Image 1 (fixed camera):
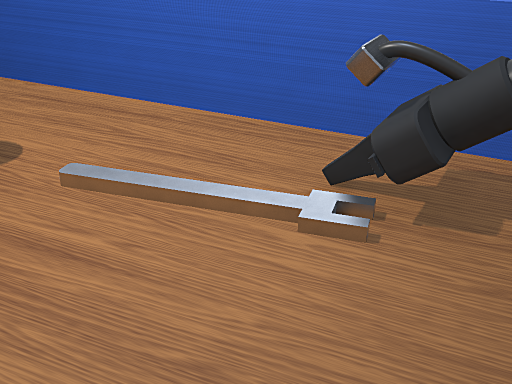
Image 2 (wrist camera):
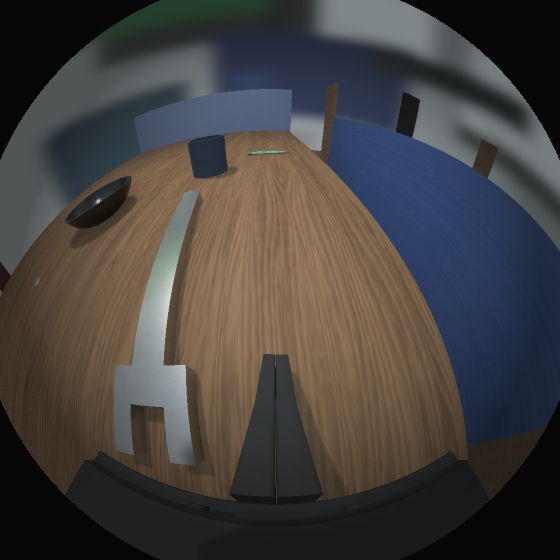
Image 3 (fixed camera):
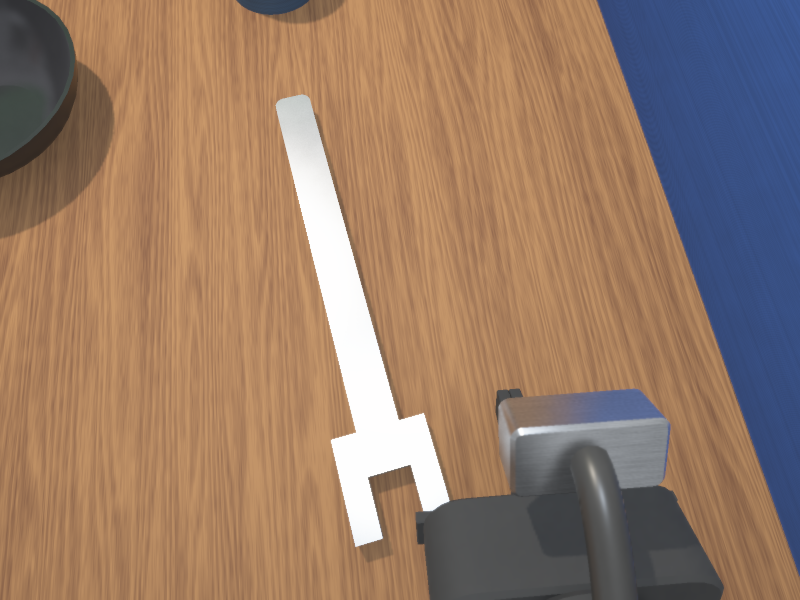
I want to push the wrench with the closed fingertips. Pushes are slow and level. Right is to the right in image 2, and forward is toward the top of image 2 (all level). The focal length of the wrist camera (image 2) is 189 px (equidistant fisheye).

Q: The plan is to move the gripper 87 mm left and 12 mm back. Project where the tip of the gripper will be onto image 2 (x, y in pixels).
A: (140, 367)

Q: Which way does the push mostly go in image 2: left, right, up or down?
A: left

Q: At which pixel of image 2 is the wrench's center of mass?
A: (166, 276)

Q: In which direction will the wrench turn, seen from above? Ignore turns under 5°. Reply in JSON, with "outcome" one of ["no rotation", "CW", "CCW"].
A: {"outcome": "CW"}

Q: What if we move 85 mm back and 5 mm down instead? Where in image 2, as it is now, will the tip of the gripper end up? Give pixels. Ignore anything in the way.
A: (275, 502)
